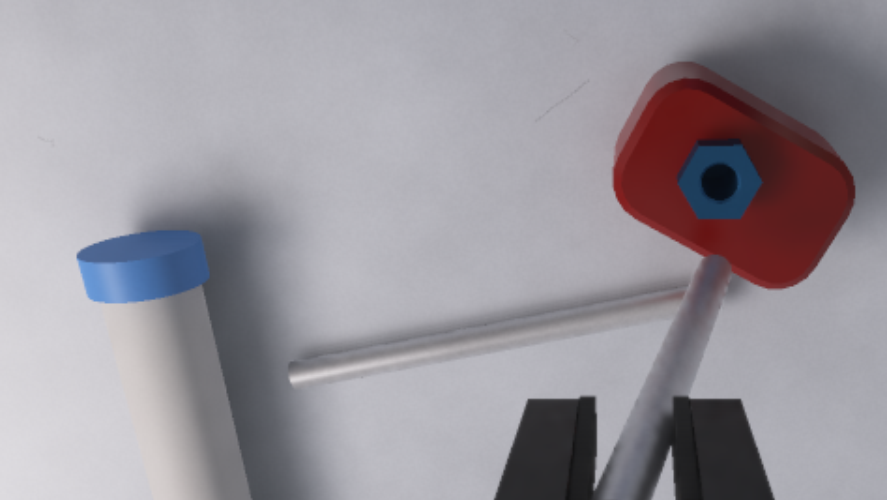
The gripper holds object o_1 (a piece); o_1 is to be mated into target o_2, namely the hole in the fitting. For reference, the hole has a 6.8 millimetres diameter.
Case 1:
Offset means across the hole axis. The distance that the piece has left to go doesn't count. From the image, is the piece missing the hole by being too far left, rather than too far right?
Yes
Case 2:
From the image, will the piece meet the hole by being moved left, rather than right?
No
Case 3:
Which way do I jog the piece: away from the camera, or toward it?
toward
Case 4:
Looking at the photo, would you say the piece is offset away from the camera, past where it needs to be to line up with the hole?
Yes
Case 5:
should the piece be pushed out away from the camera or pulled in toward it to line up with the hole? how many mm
pulled in toward the camera, 14 mm
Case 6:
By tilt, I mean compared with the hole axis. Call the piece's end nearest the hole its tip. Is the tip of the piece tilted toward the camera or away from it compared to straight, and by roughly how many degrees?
Away from the camera, 3°
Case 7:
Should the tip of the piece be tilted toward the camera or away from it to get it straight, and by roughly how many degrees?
Toward the camera, 3°
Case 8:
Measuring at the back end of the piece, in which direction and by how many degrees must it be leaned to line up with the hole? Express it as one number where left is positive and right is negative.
-10°
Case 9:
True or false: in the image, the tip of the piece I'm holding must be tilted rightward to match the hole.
False
